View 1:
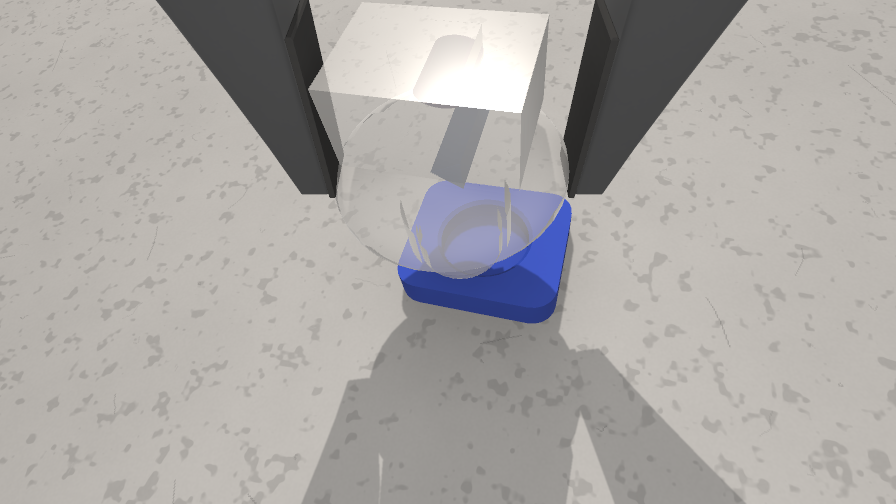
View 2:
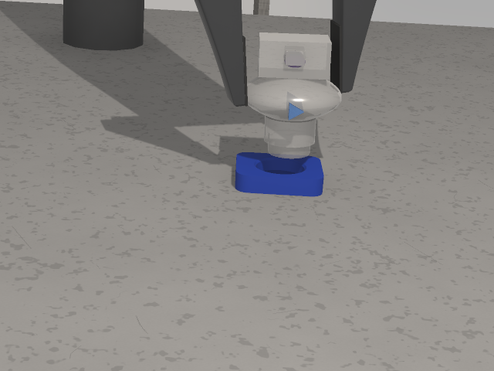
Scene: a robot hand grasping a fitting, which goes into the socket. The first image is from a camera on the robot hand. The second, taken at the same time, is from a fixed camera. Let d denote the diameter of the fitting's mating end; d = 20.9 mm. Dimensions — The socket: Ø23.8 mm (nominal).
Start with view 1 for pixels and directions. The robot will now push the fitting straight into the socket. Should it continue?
Not yet. Swing the fitting's upper end 2.2° to the far side, pivoting on its tip. Shift the fitting 6.2 mm right and 5.1 mm to the far side. Then push it straight in.
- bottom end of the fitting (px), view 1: (461, 245)
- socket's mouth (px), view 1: (484, 236)
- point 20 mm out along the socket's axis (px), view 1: (479, 186)
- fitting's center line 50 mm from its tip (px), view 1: (437, 86)
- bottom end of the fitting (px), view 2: (288, 153)
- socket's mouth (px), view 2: (280, 165)
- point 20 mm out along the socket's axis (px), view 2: (283, 126)
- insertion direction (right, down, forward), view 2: [-0.06, 0.94, 0.33]
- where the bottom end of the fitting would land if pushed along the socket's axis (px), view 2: (288, 161)
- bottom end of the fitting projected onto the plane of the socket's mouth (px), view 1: (463, 254)
